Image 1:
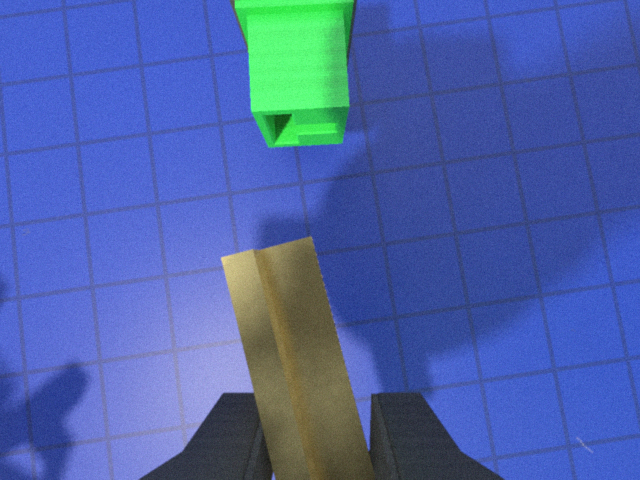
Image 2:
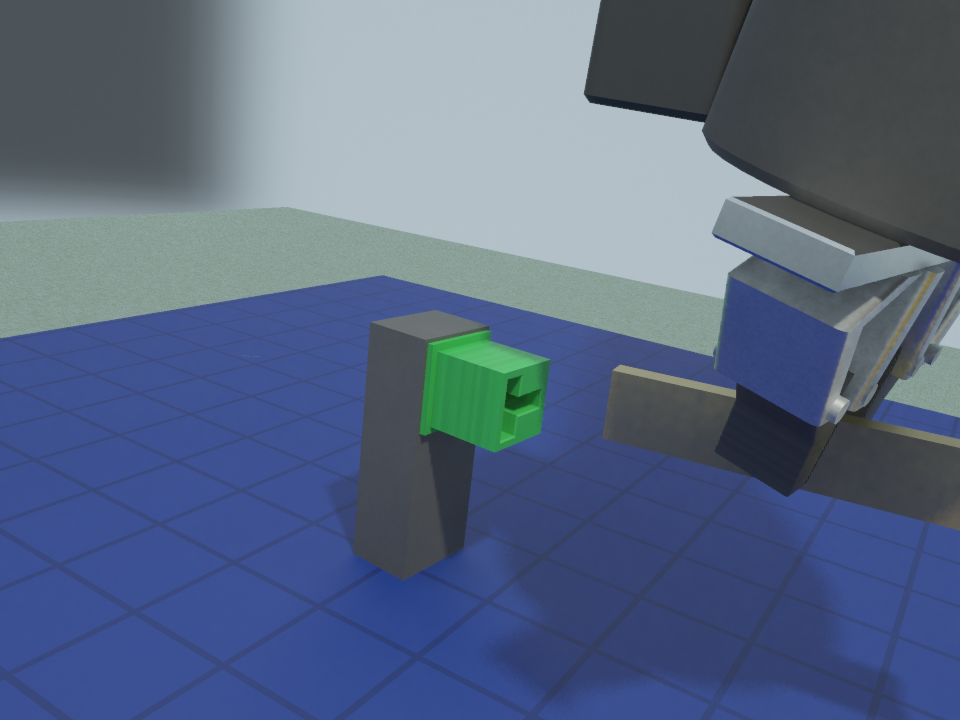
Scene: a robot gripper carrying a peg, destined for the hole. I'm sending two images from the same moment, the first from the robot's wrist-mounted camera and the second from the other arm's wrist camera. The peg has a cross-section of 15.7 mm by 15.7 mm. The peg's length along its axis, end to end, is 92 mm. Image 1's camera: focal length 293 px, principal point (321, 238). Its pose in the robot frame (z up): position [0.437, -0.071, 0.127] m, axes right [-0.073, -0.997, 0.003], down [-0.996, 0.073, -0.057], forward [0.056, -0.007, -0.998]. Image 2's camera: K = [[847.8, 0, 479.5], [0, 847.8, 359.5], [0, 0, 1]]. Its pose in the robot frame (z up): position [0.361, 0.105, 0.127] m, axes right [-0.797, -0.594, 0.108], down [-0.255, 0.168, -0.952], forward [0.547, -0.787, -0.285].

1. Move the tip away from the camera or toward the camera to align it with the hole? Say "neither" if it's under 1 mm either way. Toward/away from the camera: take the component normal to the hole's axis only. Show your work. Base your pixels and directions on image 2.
Image 2: tip at (617, 395), hole at (523, 404)
Image 1: tip at (273, 247), hole at (303, 129)
Let g be the gap along the axis, d the offset away from image 2's camera, and s the offset downward in image 2
s ≈ -9.3 mm
In image 2 it looks 19.4 mm out along the axis: 0.86 g + 0.5 d + 0.01 s = 19.4
In image 1 it looks -7.2 mm across the axis (right is positive): 0.95 d - 0.32 s = -7.2
Solving: g = 28.9 mm, d = -10.7 mm
=> Away
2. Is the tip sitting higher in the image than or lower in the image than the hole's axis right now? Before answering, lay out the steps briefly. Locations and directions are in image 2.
Tip at (617, 395), hole at (523, 404)
Gap along the axis ≈ 28.9 mm
Pushed straight in, it lands at (513, 362)
Its miss has a component of 37.2 px up in the image
Scale that way ≈ 4.01 px/mm
Offset = 37.2 / 4.01 = 9.3 mm
=> Higher
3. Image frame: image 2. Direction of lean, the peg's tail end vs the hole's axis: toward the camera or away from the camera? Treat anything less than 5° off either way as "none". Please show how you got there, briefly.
If it were straight, the peg would be seen about 65° from end-on
It's seen about 76° from end-on
Its tail end leans 76 - 65 = 11° away from the camera, so its tip points toward the camera
=> Away
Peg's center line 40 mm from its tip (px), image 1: (325, 451)
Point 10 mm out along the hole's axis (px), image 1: (305, 169)
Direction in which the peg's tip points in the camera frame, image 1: [-0.26, -0.96, 0.06]
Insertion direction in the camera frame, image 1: [-0.06, -1.00, 0.06]
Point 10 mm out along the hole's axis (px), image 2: (556, 416)
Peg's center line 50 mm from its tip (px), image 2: (855, 451)
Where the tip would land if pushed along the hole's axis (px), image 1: (266, 105)
